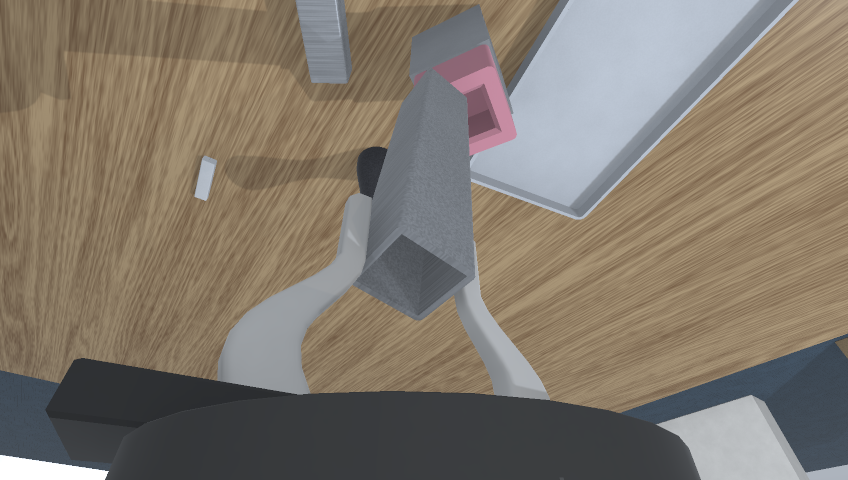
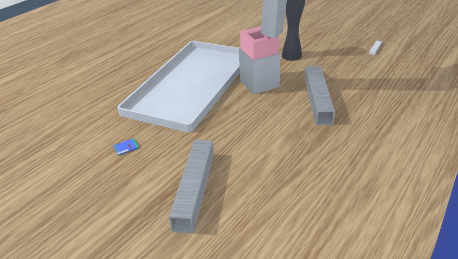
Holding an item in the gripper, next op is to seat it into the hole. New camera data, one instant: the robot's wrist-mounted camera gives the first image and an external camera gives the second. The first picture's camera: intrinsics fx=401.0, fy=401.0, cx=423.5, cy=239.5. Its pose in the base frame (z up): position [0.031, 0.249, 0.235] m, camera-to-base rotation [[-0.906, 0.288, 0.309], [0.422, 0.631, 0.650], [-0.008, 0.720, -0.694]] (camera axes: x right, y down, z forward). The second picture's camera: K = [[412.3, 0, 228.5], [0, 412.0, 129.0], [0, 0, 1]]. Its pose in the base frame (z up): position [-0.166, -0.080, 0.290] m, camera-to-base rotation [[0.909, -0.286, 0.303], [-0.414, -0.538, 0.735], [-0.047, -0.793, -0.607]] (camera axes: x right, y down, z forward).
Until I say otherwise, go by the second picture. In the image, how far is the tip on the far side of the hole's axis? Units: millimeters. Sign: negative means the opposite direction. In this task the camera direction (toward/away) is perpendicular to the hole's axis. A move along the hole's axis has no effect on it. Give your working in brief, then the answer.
The second picture: tip at (271, 32), hole at (259, 33)
The first picture: tip at (433, 102), hole at (466, 119)
Let g be the gap along the axis, d the offset away from the second picture's camera, and s the offset to the right in the second picture
s ≈ 15.2 mm
In the second picture it looks 1.0 mm out along the axis: 0.91 g + 0.41 d - 0.01 s = 1.0
In the first picture it looks -8.9 mm out along the axis: 0.5 g + 0.84 d - 0.22 s = -8.9
Solving: g = 5.8 mm, d = -10.1 mm
Answer: -10.1
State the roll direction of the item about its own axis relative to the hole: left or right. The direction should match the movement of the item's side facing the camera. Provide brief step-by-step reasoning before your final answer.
Across its tip, its midline runs from (265, 29) to (278, 35)
Matched to the hole, that would run from (267, 28) to (276, 36)
So it's rolled about 27° right
Answer: Right
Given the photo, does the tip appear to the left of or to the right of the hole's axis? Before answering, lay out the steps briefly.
Tip at (271, 32), hole at (259, 33)
Gap along the axis ≈ 5.8 mm
Pushed straight in, it lands at (271, 37)
Its miss has a component of 12.6 px right
Scale that way ≈ 0.83 px/mm
Offset = 12.6 / 0.83 = 15.2 mm
Answer: Right
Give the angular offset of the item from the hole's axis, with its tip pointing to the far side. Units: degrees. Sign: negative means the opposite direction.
7
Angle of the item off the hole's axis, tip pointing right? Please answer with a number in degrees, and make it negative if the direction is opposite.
-4
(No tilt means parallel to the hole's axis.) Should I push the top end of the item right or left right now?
Left
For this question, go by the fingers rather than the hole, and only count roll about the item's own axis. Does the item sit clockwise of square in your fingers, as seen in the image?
Yes
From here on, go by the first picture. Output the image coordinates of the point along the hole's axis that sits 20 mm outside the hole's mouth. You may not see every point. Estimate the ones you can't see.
(469, 145)
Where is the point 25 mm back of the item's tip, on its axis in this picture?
(430, 127)
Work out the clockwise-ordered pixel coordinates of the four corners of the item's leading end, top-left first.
(430, 66), (468, 99), (437, 134), (399, 105)
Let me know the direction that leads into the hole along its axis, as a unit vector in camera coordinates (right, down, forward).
[0.01, -0.72, 0.69]
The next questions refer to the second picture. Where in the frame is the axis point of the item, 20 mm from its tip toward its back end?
(273, 17)
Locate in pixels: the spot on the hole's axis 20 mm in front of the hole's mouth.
(259, 18)
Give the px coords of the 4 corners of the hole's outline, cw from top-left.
(247, 32), (262, 28), (270, 35), (255, 38)
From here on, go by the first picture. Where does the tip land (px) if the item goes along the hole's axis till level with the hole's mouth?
(433, 95)
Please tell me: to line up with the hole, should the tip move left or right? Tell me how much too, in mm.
13.1 mm right
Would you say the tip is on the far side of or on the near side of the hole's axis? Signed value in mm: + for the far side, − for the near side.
-12.7
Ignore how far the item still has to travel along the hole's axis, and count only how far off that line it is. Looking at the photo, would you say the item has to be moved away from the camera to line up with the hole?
Yes
